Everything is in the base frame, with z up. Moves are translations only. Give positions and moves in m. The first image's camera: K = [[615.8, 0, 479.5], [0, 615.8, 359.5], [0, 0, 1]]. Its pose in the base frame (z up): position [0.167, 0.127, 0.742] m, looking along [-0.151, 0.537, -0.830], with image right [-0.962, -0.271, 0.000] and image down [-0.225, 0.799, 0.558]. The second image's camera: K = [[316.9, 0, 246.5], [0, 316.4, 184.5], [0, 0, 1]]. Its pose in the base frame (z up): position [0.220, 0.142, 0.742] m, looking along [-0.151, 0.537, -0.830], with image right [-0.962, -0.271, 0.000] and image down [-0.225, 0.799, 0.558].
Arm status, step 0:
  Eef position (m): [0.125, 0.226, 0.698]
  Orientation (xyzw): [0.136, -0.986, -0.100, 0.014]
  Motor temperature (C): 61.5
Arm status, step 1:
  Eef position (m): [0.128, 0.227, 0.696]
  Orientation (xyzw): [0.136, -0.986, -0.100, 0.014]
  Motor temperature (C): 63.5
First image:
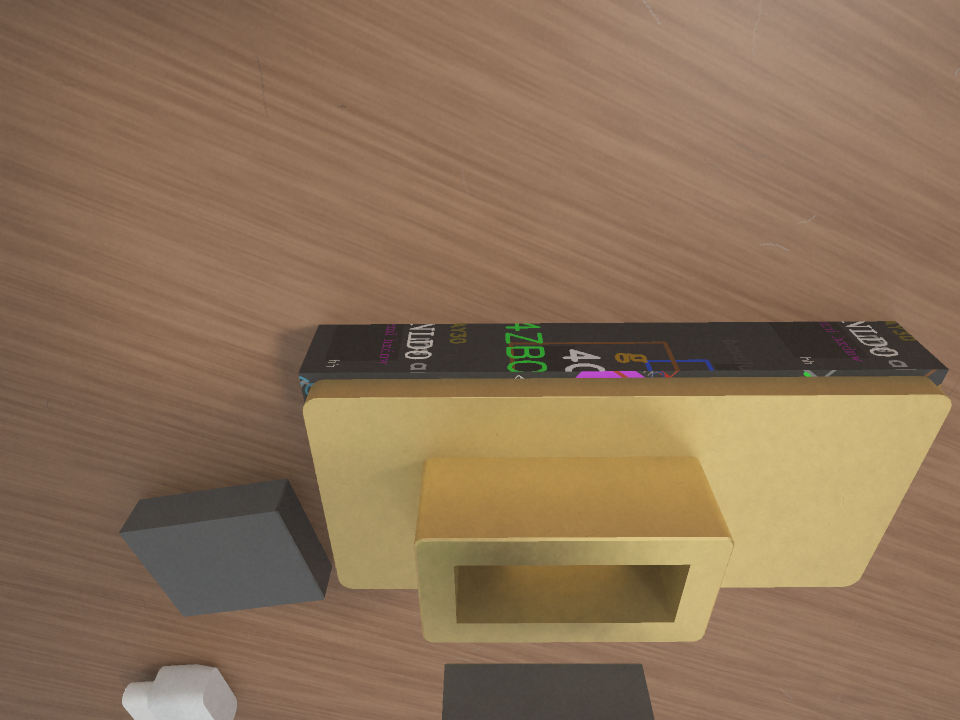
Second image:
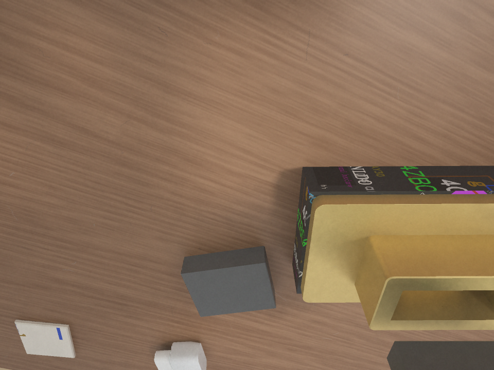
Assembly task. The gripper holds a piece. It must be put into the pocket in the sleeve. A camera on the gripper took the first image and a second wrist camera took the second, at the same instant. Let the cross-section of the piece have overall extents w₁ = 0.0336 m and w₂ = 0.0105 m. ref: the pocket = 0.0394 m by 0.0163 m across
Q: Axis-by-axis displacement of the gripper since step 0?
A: [0.003, 0.001, -0.002]

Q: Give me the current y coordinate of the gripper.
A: 0.227 m

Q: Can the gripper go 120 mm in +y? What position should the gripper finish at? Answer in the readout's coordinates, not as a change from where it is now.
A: [0.128, 0.347, 0.696]
